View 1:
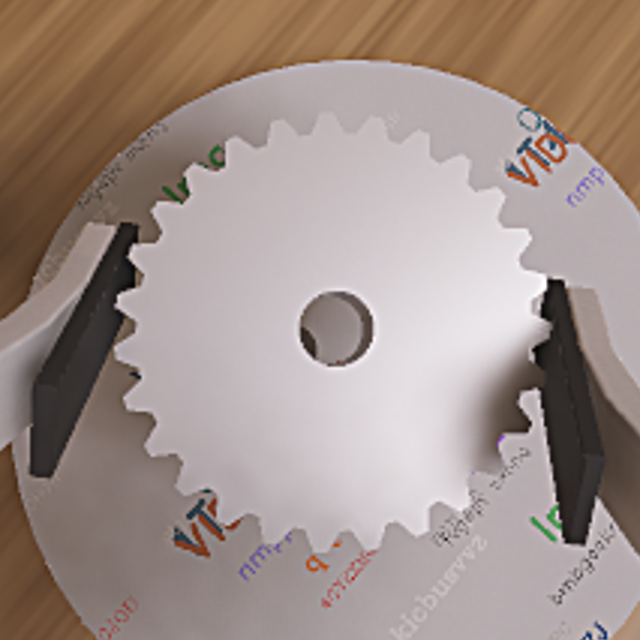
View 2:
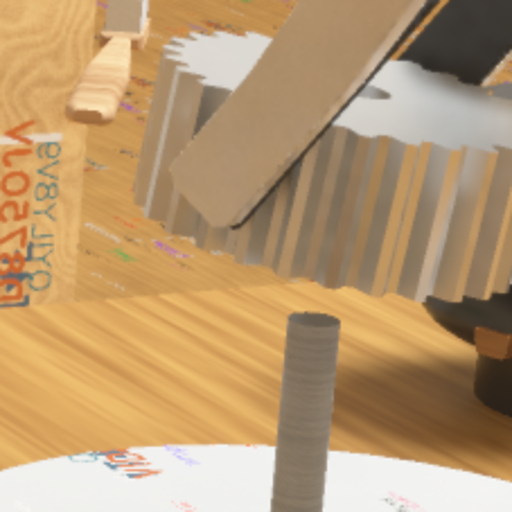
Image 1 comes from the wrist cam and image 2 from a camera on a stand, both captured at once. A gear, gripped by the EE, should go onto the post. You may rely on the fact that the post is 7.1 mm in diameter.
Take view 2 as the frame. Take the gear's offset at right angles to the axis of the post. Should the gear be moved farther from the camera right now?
No
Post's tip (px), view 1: (291, 349)
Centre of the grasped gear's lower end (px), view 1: (328, 330)
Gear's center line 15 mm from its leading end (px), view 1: (334, 329)
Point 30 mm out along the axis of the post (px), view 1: (289, 318)
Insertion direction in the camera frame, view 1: [-0.06, 0.25, 0.97]
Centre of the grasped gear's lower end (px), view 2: (323, 233)
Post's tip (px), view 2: (314, 319)
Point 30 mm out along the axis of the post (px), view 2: (334, 99)
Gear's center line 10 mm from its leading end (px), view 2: (340, 162)
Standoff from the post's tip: 10 mm
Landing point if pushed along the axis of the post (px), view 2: (316, 308)
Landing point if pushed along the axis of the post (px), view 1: (327, 340)
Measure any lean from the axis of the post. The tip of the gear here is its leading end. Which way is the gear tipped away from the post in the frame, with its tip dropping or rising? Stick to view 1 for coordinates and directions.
rising
